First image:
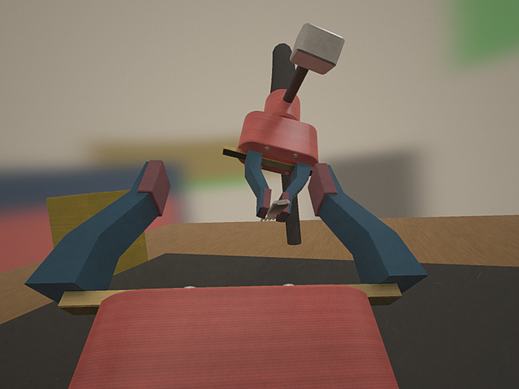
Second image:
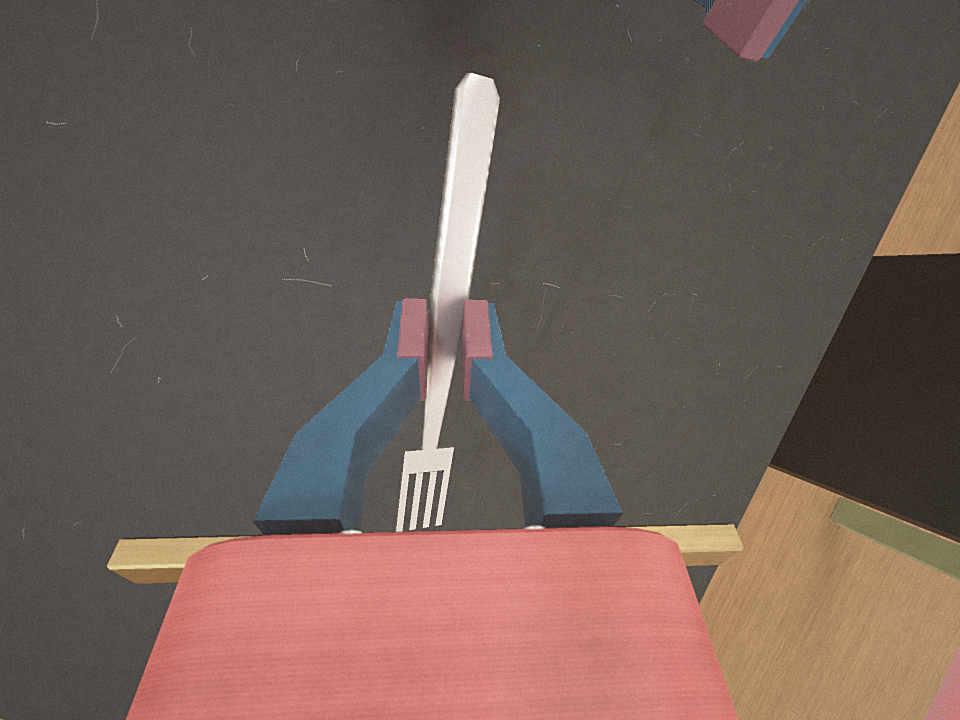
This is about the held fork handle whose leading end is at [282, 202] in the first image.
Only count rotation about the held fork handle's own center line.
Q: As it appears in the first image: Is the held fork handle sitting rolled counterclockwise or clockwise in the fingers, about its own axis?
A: Counterclockwise
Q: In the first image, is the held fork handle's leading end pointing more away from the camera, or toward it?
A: Toward
